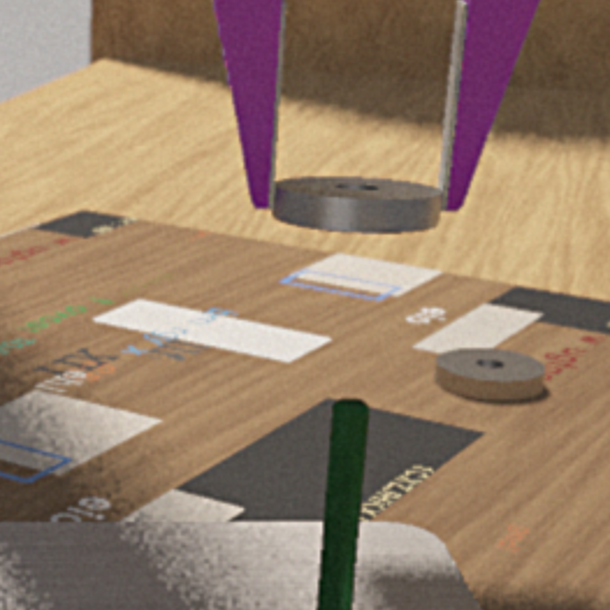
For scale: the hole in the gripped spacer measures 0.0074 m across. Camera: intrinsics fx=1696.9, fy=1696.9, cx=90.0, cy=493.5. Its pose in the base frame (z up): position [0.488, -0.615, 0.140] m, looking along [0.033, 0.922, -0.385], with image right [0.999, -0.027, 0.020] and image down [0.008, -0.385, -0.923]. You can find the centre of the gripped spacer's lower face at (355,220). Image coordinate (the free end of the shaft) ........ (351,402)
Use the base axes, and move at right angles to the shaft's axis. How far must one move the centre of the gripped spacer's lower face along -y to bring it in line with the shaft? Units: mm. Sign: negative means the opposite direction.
+14

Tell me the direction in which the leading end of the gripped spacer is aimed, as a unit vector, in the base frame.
[-0.01, -0.08, -1.00]

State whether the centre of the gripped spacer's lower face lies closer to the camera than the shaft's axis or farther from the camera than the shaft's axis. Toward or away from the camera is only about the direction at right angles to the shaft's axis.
Farther

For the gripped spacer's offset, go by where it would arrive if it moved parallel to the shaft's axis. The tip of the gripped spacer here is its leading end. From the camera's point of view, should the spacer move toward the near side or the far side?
Toward the near side.

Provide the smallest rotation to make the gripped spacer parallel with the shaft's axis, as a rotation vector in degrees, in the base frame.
[5, -1, 0]

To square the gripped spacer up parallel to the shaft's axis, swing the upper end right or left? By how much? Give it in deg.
0°

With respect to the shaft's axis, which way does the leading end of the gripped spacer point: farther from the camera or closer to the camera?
Closer

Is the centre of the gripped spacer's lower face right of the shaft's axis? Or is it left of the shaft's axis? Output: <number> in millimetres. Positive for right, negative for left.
-2

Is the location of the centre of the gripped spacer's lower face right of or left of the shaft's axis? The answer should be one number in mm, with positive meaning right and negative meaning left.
-2

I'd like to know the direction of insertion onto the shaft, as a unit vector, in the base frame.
[0.00, 0.00, -1.00]
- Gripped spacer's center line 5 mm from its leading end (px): (357,189)
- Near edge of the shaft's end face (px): (351,407)
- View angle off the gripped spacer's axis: 81°
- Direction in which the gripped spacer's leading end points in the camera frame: [-0.03, 0.95, 0.31]
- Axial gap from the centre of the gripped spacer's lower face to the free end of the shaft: 27 mm
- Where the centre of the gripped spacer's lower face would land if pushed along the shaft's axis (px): (342,374)
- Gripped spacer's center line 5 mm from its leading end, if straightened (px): (357,190)
